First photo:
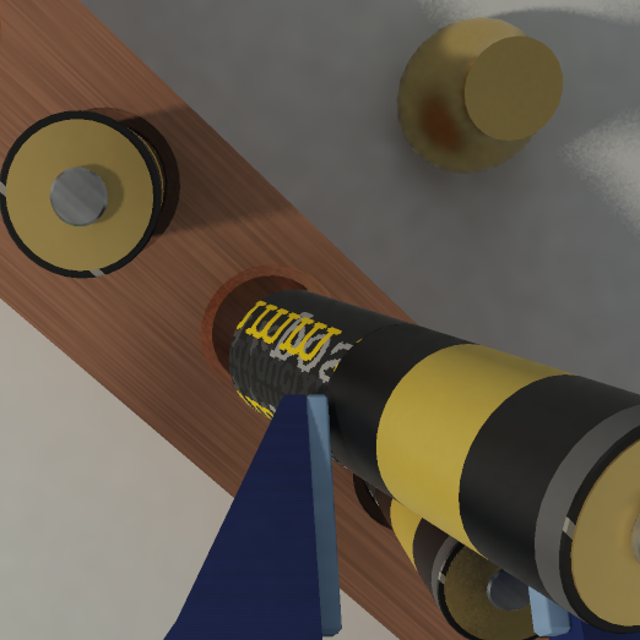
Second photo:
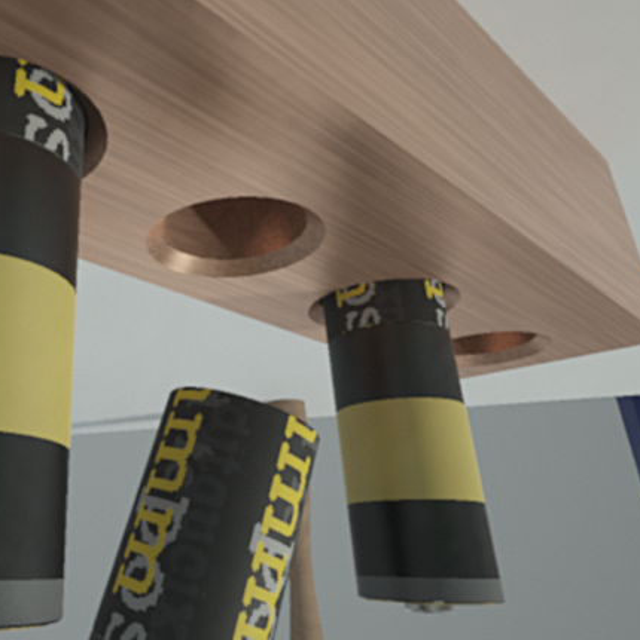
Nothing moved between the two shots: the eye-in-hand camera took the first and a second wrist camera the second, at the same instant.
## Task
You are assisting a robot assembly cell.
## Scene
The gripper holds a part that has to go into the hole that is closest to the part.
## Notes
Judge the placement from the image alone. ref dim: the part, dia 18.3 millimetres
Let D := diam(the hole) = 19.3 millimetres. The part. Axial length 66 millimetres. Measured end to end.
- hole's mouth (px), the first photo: (270, 335)
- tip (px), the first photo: (287, 353)
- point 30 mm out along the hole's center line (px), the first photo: (294, 377)
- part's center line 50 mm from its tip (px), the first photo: (527, 466)
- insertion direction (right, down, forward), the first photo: [-0.01, -0.29, 0.96]
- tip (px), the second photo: (242, 415)
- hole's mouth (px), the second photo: (233, 242)
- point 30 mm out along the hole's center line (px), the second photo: (248, 477)
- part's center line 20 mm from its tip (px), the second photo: (194, 587)
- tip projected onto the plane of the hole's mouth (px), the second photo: (232, 247)
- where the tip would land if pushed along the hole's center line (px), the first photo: (271, 325)

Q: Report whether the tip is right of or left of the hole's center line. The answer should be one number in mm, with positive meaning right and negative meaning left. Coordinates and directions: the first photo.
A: 0.0

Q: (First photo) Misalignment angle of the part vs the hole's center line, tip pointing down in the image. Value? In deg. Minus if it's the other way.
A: -0.6

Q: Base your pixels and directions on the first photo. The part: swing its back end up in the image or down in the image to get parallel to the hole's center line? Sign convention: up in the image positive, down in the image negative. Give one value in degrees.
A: 0.6

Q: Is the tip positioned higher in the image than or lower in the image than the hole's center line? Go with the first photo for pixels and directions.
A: higher
